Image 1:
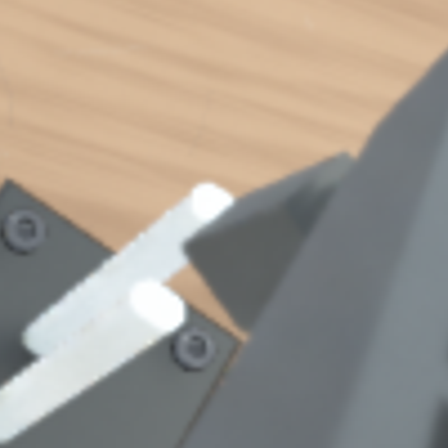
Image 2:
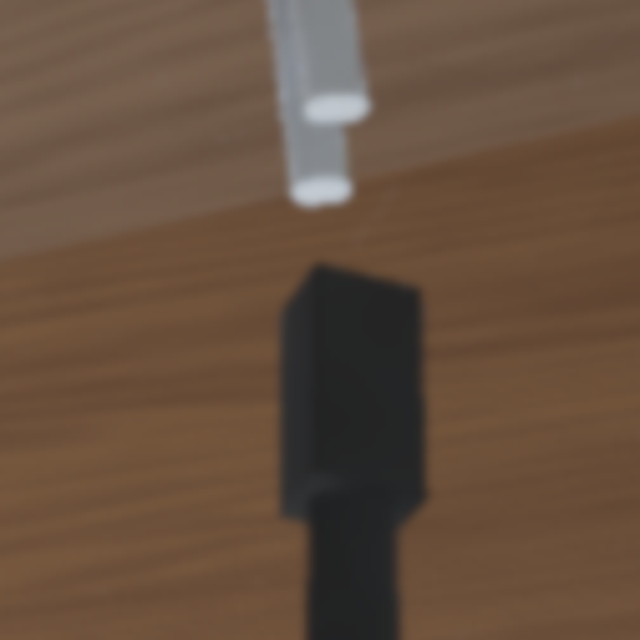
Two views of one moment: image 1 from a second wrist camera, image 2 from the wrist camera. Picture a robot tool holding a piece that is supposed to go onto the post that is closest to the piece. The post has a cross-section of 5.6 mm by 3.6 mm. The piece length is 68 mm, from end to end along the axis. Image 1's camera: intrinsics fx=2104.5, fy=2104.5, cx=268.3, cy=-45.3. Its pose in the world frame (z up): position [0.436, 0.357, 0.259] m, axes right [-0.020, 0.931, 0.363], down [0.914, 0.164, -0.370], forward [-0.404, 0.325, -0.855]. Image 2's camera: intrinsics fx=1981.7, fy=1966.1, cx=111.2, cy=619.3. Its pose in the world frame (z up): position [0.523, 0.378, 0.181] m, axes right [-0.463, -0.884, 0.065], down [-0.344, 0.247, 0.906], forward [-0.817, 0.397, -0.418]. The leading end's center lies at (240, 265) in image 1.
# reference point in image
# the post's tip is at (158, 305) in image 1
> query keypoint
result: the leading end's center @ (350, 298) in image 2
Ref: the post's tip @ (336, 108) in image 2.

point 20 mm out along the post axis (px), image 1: (229, 254)
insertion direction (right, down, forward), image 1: [-0.36, 0.37, 0.86]
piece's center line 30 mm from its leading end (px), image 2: (353, 612)
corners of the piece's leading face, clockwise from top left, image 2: (316, 258), (424, 285), (383, 335), (278, 310)
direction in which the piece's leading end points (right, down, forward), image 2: [0.05, -0.90, 0.44]
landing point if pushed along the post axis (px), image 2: (323, 104)
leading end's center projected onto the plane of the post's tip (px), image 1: (165, 317)
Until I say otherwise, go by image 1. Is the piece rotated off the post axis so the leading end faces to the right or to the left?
left
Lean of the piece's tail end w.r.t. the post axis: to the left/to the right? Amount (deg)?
right, 4.9°
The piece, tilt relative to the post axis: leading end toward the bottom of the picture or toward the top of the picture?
up
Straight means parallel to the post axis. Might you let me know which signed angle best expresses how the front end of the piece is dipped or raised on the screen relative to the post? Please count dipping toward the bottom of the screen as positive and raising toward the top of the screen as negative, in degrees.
-4.4°
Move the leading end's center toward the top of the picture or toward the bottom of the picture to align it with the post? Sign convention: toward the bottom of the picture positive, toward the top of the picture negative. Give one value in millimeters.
-1.2
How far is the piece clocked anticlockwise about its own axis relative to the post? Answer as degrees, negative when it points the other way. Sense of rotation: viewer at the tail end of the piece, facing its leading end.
-17.8
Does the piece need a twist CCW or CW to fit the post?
It needs a 17.8° twist CCW.
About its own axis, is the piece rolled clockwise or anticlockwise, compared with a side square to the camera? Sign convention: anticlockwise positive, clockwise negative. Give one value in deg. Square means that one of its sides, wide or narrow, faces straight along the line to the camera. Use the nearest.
18.0
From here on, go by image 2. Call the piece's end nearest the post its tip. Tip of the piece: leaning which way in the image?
Right
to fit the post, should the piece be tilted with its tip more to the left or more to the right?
left
